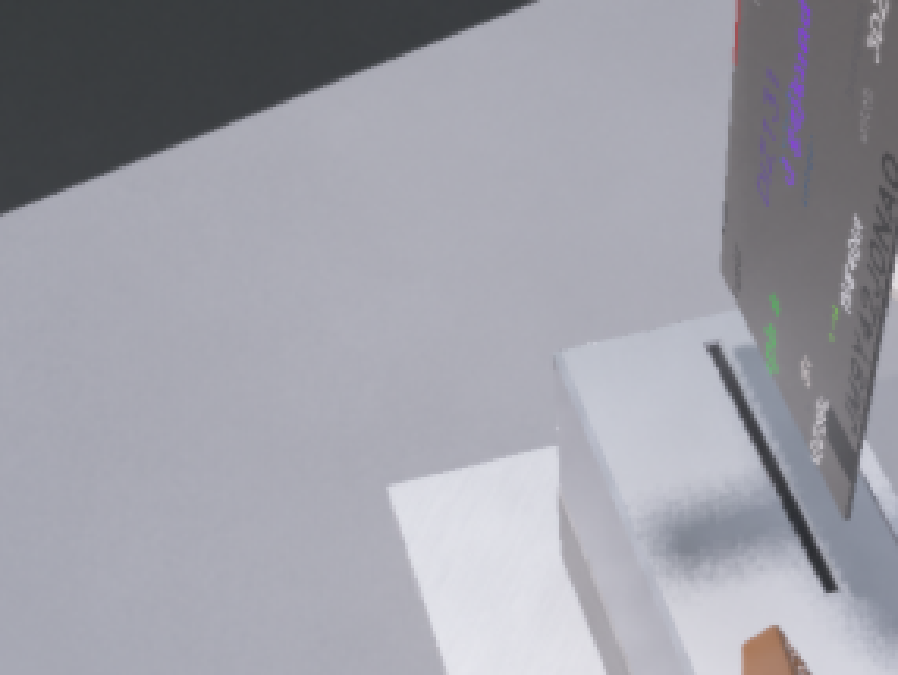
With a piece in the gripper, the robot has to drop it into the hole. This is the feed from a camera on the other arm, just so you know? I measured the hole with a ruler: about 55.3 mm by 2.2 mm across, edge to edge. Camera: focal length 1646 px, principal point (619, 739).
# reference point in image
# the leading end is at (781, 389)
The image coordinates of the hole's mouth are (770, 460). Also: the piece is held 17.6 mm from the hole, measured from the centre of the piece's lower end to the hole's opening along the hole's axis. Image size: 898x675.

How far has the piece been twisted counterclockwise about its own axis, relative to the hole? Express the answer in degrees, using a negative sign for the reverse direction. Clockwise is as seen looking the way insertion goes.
0
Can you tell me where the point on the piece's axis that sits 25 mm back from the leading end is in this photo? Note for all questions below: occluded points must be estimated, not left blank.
(795, 263)
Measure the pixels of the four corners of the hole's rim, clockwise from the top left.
(707, 345), (719, 342), (839, 587), (826, 590)
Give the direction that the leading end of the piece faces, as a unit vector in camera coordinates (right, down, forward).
[0.01, 0.52, 0.85]
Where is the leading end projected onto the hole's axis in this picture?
(778, 383)
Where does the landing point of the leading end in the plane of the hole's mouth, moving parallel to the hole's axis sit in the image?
(773, 466)
